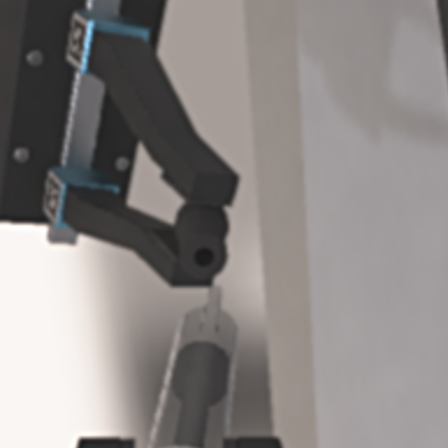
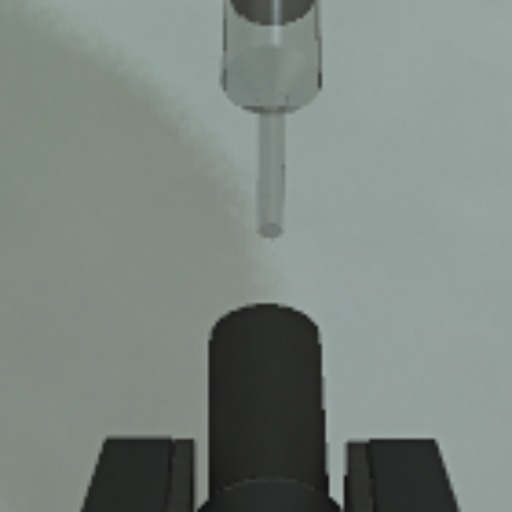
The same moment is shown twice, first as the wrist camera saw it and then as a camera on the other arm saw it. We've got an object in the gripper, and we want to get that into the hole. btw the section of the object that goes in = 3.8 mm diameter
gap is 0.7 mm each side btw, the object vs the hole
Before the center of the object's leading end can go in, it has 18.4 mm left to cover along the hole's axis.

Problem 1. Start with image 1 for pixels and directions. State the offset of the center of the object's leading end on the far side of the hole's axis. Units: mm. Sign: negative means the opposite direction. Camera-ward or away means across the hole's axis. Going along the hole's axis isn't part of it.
1.9
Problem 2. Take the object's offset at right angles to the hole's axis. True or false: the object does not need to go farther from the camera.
True
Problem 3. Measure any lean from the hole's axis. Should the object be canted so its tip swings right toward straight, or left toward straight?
Left
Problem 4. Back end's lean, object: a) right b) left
b
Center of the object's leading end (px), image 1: [215, 290]
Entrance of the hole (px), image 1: [204, 257]
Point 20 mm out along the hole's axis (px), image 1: [206, 286]
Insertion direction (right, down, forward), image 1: [0.00, -0.46, 0.89]
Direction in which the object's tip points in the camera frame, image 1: [0.10, -0.46, 0.88]
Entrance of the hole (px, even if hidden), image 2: [264, 336]
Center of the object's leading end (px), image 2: [271, 231]
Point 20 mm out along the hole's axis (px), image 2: [261, 206]
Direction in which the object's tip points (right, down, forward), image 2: [-0.02, 0.82, -0.58]
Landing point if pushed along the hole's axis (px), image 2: [274, 351]
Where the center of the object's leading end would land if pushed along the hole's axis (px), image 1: [213, 263]
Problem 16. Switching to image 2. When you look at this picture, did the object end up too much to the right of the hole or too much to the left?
right
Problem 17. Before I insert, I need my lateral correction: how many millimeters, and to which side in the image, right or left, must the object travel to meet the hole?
1.1 mm, left
